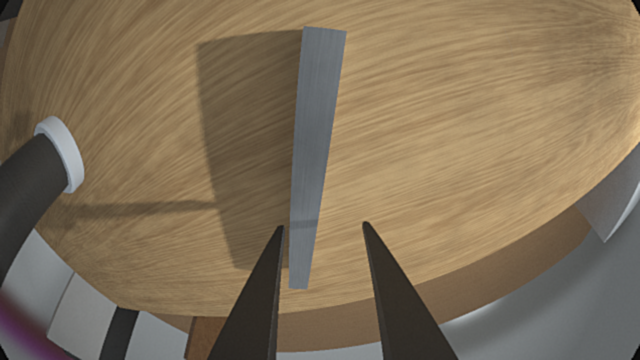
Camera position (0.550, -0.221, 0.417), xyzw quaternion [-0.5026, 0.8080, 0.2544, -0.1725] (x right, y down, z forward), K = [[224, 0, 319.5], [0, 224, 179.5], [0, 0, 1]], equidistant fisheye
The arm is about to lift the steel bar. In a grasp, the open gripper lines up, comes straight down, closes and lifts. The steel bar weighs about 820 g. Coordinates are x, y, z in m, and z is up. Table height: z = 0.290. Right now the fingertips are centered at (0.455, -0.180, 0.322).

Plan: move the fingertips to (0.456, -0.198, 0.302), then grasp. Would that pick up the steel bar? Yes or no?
No

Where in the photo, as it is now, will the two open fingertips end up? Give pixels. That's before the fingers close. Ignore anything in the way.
(310, 195) and (381, 192)

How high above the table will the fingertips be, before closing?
0.012 m

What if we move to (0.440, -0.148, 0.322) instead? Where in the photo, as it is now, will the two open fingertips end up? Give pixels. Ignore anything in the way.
(258, 251) and (325, 250)

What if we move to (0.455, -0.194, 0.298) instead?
(305, 194) and (375, 191)
